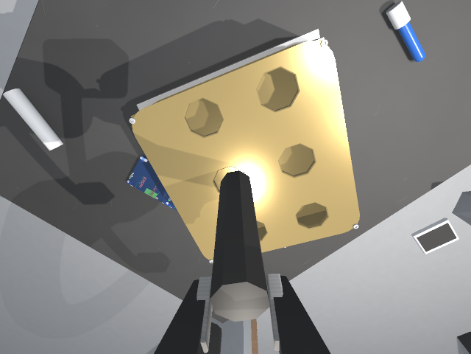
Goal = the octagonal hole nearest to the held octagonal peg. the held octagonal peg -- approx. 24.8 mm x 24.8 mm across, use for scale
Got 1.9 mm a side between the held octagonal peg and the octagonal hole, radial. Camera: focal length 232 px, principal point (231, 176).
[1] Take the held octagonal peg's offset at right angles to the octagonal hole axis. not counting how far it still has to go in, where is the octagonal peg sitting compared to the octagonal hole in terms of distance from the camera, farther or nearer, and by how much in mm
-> nearer, 4 mm

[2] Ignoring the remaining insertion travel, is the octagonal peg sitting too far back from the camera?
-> No.

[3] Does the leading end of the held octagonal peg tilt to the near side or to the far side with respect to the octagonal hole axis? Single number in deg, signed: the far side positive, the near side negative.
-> 1

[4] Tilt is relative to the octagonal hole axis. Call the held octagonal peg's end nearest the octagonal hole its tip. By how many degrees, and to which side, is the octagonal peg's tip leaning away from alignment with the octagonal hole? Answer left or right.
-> 2 degrees, left

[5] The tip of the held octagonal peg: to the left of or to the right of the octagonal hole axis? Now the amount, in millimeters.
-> 5 mm right

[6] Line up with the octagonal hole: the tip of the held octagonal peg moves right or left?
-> left
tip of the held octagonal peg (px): (236, 184)
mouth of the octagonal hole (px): (230, 182)
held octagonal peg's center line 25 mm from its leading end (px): (236, 199)
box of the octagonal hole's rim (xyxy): [214, 167, 246, 196]
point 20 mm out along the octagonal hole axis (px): (229, 193)
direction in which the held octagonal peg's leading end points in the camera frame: [0.00, -0.44, 0.90]
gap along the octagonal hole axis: 11 mm
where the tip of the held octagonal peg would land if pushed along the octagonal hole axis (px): (236, 178)
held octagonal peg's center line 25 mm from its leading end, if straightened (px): (235, 200)
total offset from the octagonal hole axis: 7 mm
